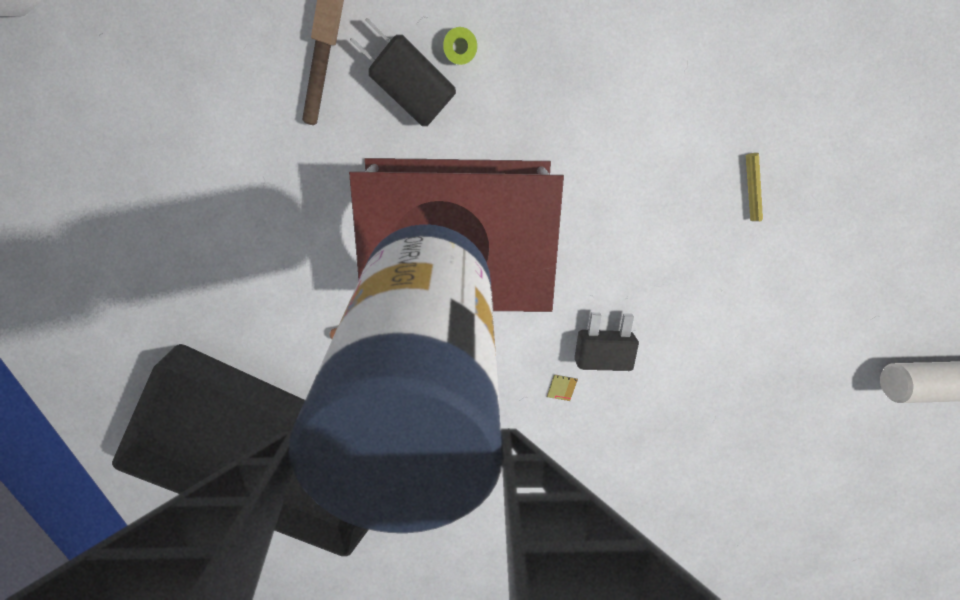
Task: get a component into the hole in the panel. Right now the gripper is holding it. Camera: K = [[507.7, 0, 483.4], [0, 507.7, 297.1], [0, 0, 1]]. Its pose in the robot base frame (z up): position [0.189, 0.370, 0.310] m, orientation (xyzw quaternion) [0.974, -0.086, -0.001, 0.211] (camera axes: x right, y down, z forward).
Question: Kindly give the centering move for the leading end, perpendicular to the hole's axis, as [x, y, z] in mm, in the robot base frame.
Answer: [-0.3, -10.4, 0.0]

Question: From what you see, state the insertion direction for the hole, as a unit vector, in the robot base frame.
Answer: [0.00, 0.00, -1.00]

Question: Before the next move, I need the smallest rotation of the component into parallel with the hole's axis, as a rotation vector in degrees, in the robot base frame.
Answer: [-4, 2, 0]

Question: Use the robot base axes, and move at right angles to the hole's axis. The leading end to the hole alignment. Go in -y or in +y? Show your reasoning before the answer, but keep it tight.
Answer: Move right ≈ 3.3 mm, along [0.94, -0.34, 0.00]
Move away from the camera ≈ 9.9 mm, along [-0.34, -0.94, 0.00]
y: 3.3 × -0.34 + 9.9 × -0.94 = -10.4 mm
Answer: -y

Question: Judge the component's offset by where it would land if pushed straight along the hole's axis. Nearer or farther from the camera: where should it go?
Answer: farther

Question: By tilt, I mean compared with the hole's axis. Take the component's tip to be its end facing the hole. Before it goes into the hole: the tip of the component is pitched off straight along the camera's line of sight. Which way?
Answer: Toward the lens

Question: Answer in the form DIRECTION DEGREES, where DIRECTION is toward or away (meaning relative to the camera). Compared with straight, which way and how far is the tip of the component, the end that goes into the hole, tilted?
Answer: toward 4

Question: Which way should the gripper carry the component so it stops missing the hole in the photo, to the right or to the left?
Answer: It should carry it to the right.

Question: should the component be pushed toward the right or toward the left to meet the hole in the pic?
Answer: toward the right

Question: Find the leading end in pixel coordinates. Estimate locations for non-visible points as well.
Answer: [428, 281]

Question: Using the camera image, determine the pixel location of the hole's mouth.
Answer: [440, 249]

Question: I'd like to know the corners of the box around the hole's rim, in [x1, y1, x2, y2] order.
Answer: [391, 201, 488, 293]

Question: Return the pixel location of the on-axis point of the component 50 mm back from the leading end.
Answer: [416, 350]

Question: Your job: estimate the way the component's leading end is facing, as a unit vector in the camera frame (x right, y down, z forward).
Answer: [-0.02, -0.47, 0.88]

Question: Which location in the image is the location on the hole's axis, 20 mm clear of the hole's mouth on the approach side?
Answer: [438, 262]

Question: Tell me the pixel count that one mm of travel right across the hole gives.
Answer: 1.8

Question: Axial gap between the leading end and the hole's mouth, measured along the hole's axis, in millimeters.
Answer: 71.1 mm

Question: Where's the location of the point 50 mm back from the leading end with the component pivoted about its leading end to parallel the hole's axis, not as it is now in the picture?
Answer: [418, 341]

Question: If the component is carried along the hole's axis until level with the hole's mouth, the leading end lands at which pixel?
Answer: [437, 231]

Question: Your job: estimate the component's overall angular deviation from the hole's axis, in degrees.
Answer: 4 deg
